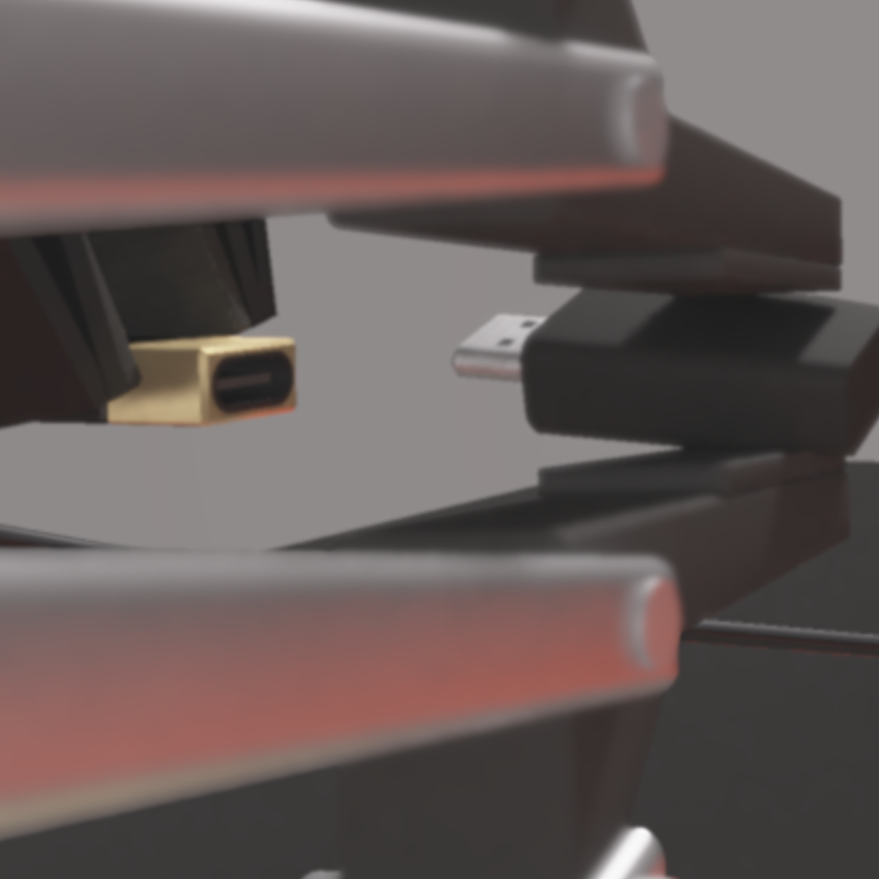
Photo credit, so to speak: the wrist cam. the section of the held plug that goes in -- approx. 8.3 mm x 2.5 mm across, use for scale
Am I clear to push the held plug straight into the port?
Not yet. Swing the held plug's rear end 4° toward the top of the picture, pivoting on its tip. Twist it 19° clockwise, as seen from its rear end. Shift the held plug 0.31 cm toward the bottom of the picture. Then push it straight in.
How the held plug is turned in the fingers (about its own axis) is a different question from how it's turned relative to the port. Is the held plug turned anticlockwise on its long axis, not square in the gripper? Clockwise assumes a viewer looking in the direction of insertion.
Yes
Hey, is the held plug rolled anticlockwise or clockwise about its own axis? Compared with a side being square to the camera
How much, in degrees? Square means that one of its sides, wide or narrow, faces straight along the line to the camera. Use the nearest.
25° anticlockwise
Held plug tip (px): [478, 344]
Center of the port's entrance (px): [253, 381]
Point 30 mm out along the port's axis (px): [619, 388]
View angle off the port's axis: 56°
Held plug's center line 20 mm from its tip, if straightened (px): [730, 348]
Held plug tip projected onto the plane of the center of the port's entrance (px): [253, 341]
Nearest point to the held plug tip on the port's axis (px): [478, 385]
